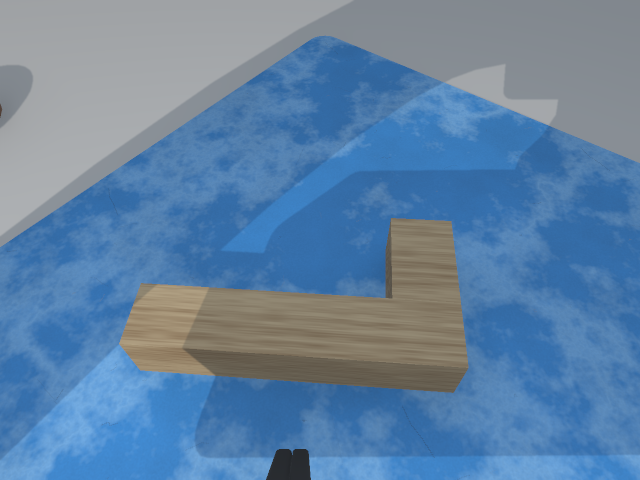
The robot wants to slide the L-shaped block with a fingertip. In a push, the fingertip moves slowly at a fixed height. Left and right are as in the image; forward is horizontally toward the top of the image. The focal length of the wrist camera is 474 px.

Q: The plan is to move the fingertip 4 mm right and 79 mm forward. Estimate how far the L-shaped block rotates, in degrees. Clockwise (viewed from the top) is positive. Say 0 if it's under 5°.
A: 35

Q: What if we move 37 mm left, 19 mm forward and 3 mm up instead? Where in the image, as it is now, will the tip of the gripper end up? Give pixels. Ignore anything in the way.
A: (178, 402)

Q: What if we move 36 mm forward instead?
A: (296, 354)

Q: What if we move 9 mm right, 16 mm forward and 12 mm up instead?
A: (321, 403)

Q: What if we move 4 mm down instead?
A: (292, 470)
